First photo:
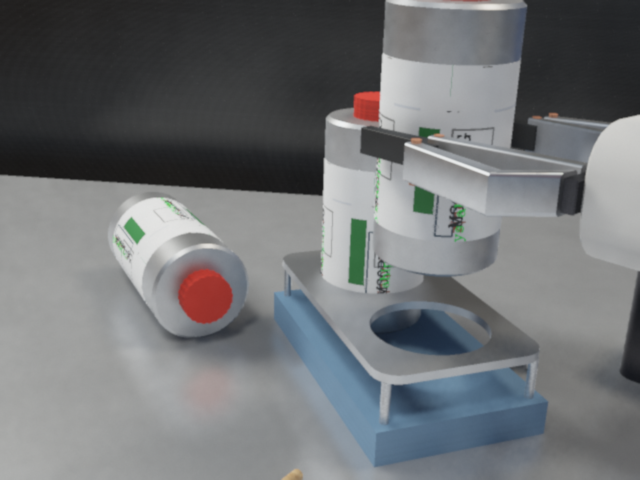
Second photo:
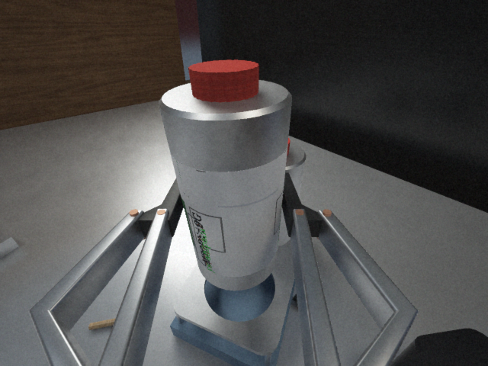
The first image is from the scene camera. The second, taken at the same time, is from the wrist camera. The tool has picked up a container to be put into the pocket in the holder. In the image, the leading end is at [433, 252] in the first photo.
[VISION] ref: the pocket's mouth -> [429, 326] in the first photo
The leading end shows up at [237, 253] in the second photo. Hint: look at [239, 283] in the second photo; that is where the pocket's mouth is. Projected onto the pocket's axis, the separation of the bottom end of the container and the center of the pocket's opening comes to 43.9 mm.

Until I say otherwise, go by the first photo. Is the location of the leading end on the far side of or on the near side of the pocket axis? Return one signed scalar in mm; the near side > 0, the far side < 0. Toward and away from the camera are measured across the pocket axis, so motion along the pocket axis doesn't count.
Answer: +1
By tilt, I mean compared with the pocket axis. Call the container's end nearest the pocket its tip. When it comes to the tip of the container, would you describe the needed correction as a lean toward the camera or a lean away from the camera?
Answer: Toward
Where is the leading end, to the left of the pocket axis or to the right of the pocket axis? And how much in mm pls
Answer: left, 1 mm
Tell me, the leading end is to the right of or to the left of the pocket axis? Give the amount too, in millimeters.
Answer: left, 1 mm
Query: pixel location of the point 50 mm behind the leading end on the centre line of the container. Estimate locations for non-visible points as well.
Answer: [441, 161]
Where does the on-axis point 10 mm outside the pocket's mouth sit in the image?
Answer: [431, 309]
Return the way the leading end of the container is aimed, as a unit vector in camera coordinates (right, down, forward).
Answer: [-0.03, 0.93, 0.37]
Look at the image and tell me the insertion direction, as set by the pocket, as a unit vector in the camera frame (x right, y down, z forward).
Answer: [-0.03, 0.94, 0.34]
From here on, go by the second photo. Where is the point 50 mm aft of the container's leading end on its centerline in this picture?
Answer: [233, 209]
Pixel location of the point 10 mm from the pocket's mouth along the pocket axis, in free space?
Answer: [239, 277]
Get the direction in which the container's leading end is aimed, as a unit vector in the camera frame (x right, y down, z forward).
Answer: [0.03, 0.81, 0.59]
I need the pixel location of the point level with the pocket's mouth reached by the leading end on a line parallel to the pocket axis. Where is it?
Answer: [237, 283]
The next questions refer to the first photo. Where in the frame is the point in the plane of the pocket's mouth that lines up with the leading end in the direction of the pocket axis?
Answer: [427, 327]
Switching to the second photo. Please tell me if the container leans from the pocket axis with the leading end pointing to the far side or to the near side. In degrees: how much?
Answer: far side, 1°
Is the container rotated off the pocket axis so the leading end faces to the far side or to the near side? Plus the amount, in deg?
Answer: far side, 1°
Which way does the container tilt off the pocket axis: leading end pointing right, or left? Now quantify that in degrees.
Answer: right, 2°
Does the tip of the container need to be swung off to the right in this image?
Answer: No.
